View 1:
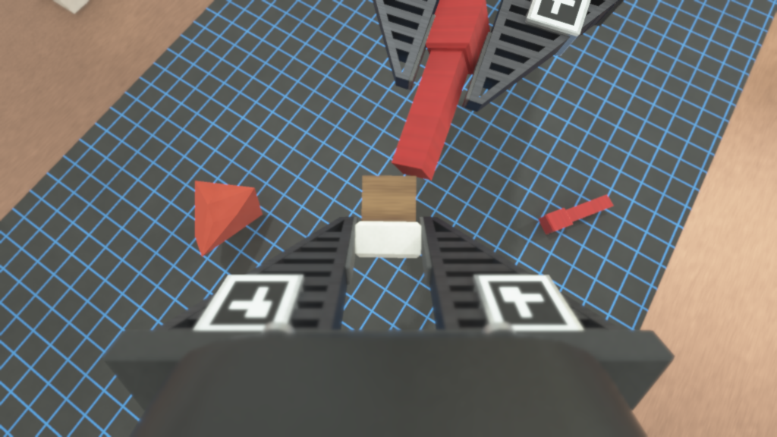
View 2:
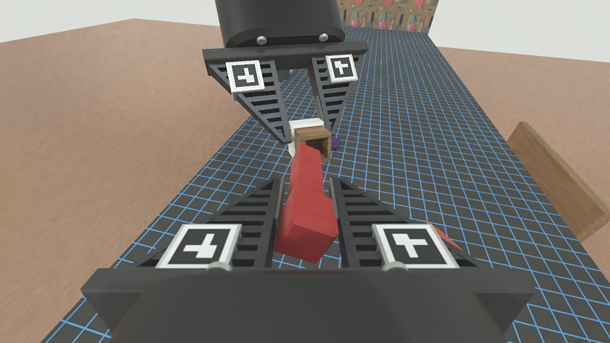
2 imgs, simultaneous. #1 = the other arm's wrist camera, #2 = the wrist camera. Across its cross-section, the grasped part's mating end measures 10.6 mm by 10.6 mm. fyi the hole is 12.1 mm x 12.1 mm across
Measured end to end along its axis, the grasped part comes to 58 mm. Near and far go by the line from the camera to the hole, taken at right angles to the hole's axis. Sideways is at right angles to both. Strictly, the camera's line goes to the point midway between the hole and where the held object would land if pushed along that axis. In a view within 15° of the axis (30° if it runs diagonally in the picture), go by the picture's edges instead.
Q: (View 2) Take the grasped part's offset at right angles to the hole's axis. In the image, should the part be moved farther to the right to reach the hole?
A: Yes

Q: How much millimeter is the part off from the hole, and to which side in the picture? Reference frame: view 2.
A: 6.2 mm to the left

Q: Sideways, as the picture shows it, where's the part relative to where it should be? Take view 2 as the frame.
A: Too far left

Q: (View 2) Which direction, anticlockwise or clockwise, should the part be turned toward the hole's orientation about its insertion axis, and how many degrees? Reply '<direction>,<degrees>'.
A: anticlockwise,24

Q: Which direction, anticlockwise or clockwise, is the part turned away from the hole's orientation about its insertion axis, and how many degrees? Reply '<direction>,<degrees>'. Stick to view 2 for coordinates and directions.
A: clockwise,24

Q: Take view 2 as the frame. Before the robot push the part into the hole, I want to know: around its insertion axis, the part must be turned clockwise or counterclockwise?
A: Counterclockwise

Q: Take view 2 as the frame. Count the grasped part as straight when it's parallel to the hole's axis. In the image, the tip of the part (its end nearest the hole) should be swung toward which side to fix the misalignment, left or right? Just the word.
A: left

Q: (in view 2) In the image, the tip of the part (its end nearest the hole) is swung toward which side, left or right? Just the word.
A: right

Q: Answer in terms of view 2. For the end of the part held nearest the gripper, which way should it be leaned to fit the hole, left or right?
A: right

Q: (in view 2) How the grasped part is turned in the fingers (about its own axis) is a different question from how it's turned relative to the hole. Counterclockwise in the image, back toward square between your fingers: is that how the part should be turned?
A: Yes

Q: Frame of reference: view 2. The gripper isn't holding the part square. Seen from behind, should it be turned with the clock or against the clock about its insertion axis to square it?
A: It should be turned against the clock.
